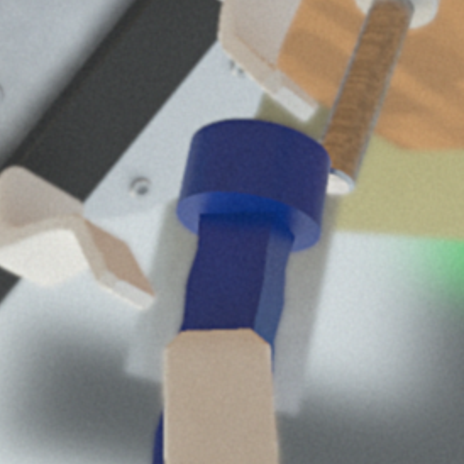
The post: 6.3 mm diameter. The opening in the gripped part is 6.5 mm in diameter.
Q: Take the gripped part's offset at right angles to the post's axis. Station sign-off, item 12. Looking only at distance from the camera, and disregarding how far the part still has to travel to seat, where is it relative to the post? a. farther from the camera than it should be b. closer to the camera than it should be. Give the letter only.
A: b
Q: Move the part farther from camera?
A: Yes
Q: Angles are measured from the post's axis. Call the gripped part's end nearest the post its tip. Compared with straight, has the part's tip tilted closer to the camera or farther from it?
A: Closer to the camera.
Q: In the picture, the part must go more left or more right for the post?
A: More right
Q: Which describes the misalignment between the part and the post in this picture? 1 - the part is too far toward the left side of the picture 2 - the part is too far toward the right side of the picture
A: 1
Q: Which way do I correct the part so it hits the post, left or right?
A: right
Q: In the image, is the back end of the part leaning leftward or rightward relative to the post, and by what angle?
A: Rightward, 10.6°
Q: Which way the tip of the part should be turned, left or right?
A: It should be turned to the right.
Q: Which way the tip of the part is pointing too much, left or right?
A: It points too much to the left.
